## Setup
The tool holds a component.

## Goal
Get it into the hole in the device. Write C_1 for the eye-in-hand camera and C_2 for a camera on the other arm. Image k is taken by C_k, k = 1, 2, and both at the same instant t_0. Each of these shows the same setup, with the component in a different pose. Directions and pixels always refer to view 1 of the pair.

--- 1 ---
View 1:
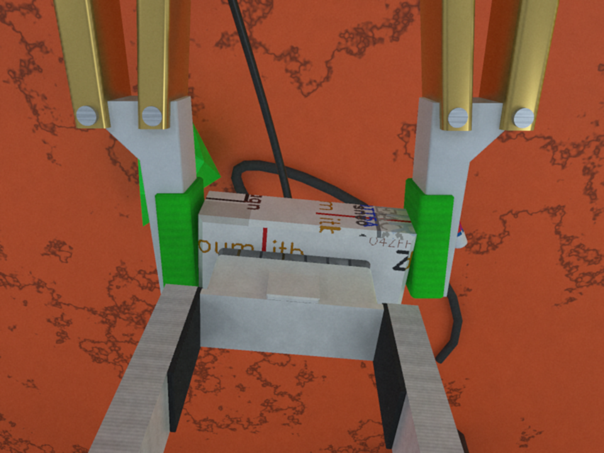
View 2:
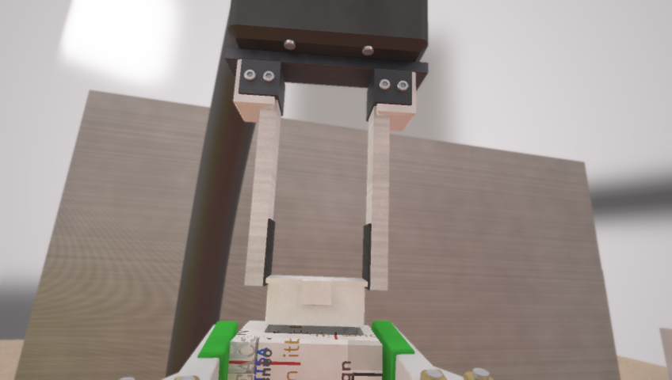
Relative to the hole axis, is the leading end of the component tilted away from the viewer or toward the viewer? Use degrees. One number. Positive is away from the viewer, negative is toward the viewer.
0
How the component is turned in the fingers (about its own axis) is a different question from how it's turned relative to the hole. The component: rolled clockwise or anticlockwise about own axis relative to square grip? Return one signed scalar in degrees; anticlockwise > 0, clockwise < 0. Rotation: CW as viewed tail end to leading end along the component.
0
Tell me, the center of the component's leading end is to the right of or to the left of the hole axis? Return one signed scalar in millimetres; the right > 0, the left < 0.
0.0
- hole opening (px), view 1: (292, 278)

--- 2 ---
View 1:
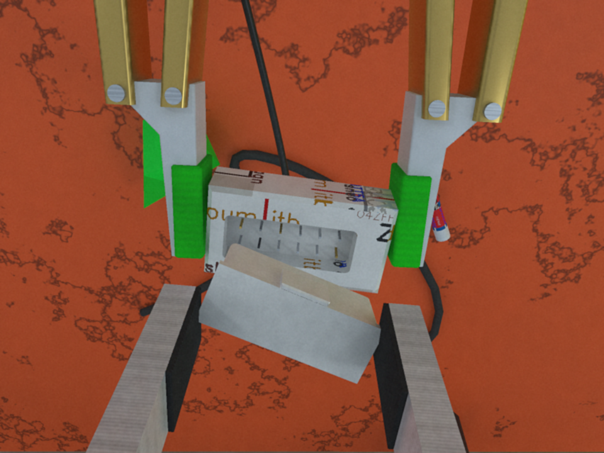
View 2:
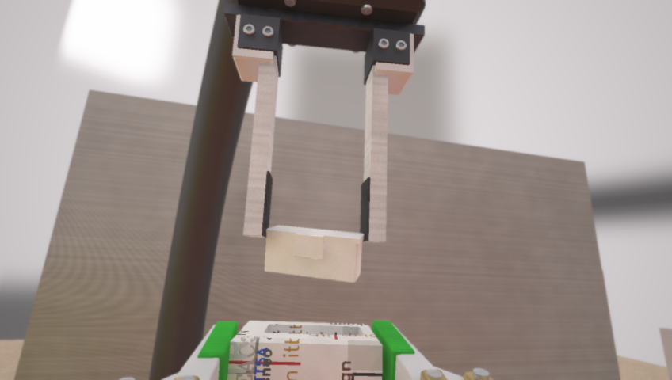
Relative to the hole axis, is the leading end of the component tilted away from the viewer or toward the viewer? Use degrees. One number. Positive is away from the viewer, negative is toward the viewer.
12
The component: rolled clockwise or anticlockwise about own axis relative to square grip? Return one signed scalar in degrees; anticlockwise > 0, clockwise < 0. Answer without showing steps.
-18
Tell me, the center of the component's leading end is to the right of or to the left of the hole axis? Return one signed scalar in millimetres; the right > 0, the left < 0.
1.8
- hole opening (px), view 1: (288, 245)
